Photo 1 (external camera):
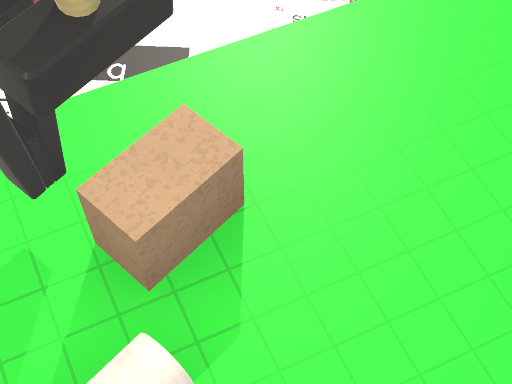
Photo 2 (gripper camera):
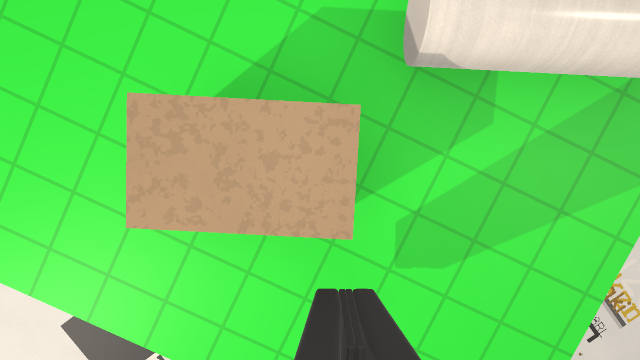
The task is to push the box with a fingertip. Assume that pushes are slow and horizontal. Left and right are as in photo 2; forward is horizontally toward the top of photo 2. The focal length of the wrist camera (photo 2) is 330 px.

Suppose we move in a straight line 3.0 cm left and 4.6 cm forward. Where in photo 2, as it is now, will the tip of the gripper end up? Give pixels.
(267, 200)

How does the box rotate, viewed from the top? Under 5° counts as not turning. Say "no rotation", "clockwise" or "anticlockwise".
no rotation
